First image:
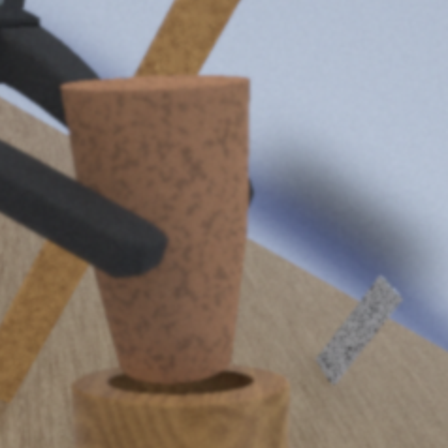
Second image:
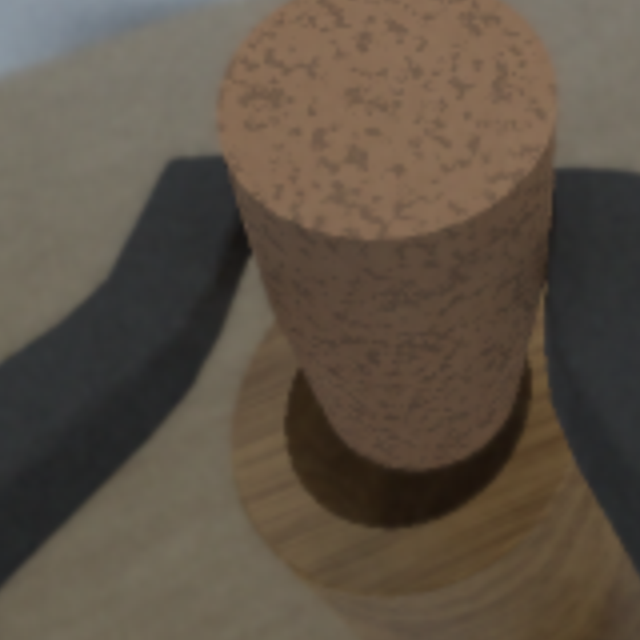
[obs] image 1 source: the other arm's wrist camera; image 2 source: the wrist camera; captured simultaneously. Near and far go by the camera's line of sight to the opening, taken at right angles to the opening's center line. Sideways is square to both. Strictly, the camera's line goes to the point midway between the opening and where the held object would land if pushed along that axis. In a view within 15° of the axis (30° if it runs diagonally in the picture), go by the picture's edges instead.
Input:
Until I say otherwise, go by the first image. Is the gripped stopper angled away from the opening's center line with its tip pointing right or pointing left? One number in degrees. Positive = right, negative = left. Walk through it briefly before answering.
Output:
Tip at (175, 359)
30 mm back along its center line: (160, 142)
If it were straight, that would be at (171, 141)
The difference has a component of 10.6 px left
At about 7.6 px/mm, that's 10.6 / 7.6 = 1.4 mm
Its tail end leans asin(1.4 / 30) = 3° that way, so its tip points right
Answer: 3
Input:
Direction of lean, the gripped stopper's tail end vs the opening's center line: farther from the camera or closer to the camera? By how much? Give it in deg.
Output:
closer, 14°
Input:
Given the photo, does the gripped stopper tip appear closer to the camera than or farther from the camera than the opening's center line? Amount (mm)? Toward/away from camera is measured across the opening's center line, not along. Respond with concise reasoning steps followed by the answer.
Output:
The first image: tip at (175, 359), opening at (181, 380)
The second image: tip at (419, 375), opening at (406, 399)
Let g be the gap along the axis, d the offset away from the first image's camera, and s the offset to the right in the first image
s ≈ -0.8 mm
In the first image it looks 3.1 mm out along the axis: 0.98 g + 0.19 d = 3.1
In the second image it looks 2.0 mm across the axis (right is positive): -0.99 d + 0.17 s = 2.0
Solving: g = 3.6 mm, d = -2.2 mm
Answer: closer, 2.2 mm
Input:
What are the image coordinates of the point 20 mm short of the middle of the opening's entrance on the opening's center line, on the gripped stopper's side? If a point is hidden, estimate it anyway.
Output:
(178, 243)
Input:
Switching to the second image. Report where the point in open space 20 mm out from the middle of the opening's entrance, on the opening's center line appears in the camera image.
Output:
(326, 286)
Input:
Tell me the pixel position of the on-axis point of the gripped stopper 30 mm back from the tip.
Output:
(394, 158)
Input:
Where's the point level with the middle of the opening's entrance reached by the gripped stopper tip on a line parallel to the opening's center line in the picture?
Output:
(431, 394)
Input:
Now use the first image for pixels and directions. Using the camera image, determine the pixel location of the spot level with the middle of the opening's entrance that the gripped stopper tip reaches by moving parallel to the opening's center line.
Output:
(175, 382)
